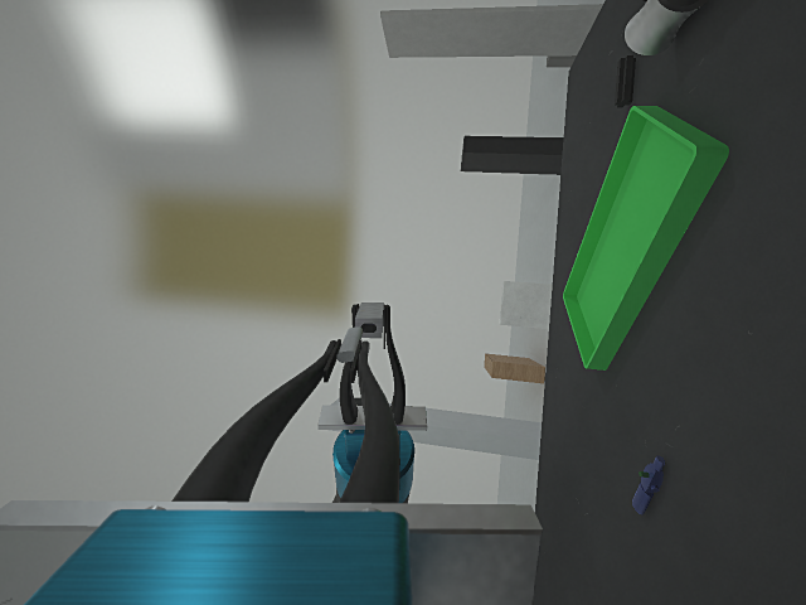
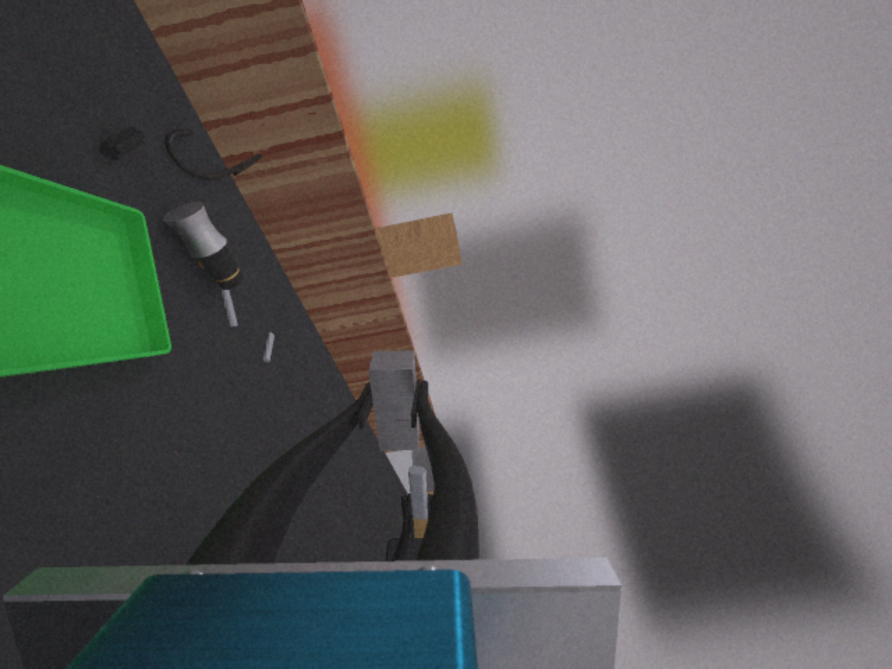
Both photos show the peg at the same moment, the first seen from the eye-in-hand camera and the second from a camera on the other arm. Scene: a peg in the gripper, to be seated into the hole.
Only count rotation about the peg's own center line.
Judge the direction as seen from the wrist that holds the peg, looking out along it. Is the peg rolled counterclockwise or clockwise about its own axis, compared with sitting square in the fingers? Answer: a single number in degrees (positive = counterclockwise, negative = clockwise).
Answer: 10
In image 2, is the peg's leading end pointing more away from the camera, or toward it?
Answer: toward
